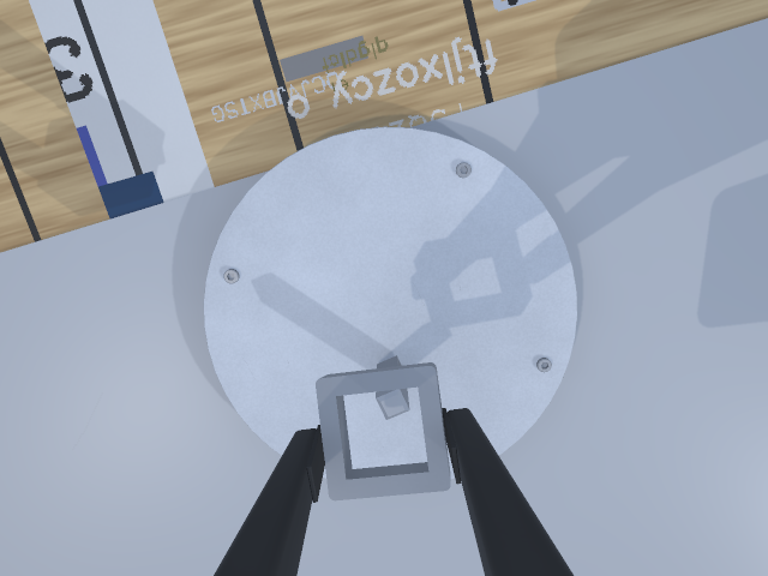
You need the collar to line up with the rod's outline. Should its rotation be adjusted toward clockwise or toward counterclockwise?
It should be adjusted toward counterclockwise.

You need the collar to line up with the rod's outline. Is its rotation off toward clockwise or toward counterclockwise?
It's off toward clockwise.

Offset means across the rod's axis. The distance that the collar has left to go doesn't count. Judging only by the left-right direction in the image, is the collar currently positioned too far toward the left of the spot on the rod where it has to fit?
Yes

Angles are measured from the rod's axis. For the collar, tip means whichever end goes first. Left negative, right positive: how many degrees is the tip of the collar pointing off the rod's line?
7°

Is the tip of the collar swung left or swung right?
It's swung right.

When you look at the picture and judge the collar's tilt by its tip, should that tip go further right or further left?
The tip should go further left.

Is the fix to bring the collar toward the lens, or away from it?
Away from the lens, 4 mm.

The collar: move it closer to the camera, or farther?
Farther

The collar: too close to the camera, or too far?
Too close

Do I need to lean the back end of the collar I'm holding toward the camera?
No.
